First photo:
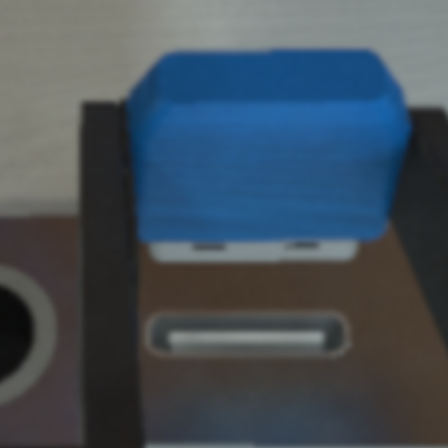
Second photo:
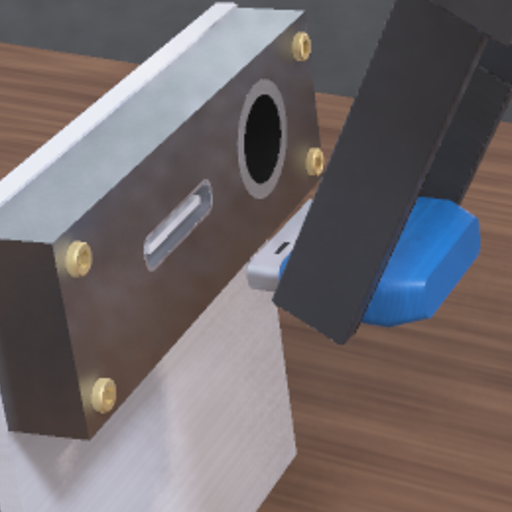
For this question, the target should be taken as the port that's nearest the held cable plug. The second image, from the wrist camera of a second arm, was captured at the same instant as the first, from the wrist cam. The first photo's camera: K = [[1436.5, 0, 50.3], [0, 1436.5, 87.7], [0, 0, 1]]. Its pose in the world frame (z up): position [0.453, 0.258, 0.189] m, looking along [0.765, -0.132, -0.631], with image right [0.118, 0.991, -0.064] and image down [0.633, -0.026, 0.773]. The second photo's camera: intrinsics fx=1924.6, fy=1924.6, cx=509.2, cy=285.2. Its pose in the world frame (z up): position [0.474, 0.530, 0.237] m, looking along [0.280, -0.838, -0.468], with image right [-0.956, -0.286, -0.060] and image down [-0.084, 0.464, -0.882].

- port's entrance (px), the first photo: [246, 333]
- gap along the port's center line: 19.6 mm
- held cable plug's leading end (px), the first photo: [251, 244]

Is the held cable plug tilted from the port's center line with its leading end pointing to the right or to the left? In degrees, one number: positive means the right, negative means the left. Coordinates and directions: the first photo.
-4.2

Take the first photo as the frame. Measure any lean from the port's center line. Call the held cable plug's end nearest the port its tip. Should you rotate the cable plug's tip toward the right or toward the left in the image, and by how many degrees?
Toward the right, 4.2°
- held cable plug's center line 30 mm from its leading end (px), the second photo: [440, 265]
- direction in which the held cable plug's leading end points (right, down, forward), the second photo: [-0.93, -0.13, 0.33]

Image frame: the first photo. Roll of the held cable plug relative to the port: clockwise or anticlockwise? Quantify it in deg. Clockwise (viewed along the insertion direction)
anticlockwise, 2.7 degrees
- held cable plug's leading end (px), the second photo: [280, 242]
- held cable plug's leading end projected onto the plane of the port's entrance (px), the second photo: [178, 234]

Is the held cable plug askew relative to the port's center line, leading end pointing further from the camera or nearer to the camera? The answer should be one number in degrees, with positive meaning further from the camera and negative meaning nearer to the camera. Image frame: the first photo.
-0.9
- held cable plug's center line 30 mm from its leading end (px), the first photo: [269, 89]
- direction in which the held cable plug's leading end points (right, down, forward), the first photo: [0.04, 0.65, 0.76]

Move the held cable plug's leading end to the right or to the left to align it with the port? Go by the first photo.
left

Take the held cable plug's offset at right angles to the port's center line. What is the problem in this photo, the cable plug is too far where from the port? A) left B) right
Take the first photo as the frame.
B

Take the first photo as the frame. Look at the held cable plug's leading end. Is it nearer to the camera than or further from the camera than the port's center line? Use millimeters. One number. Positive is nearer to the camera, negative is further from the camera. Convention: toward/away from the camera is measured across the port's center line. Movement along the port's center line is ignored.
-1.5
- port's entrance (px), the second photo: [179, 224]
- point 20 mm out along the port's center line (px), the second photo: [284, 232]
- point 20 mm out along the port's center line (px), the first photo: [244, 252]
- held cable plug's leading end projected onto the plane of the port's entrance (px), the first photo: [253, 323]
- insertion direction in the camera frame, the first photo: [0.12, 0.63, 0.76]
